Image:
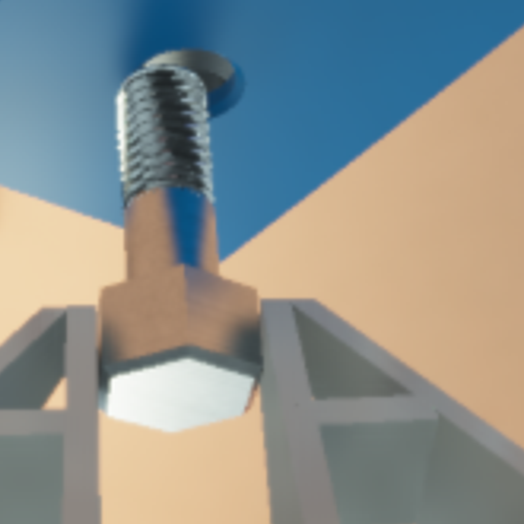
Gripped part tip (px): (161, 90)
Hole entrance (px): (187, 87)
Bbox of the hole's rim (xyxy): [138, 55, 236, 117]
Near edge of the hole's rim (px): (185, 55)
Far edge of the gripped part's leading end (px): (163, 116)
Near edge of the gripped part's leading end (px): (159, 62)
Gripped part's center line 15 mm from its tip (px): (172, 279)
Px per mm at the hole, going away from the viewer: 9.4
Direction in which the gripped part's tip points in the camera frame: [0.00, -0.81, 0.59]

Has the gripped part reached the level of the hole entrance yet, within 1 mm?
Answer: Yes
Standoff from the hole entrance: 0 mm
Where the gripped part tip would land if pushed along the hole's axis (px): (161, 88)
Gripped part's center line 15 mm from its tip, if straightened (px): (172, 279)
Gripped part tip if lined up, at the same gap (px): (187, 89)
